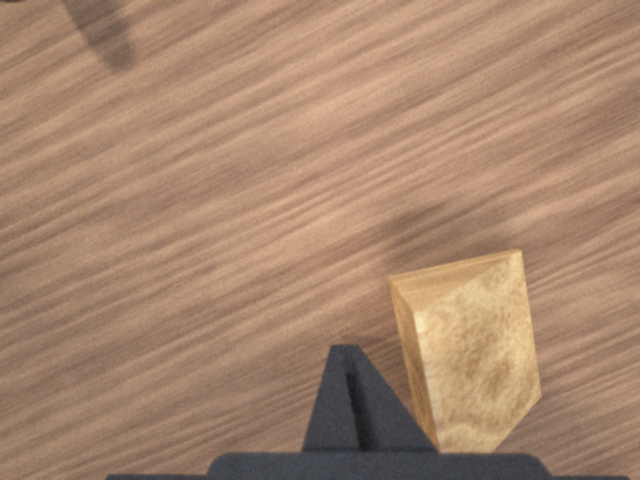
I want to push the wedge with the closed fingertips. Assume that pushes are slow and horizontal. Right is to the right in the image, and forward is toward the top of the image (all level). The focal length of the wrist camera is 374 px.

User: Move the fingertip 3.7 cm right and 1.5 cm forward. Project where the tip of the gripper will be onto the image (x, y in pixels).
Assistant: (456, 317)

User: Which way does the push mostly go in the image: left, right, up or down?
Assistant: right

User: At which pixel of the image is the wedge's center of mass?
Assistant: (459, 355)

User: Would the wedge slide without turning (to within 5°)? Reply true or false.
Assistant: false
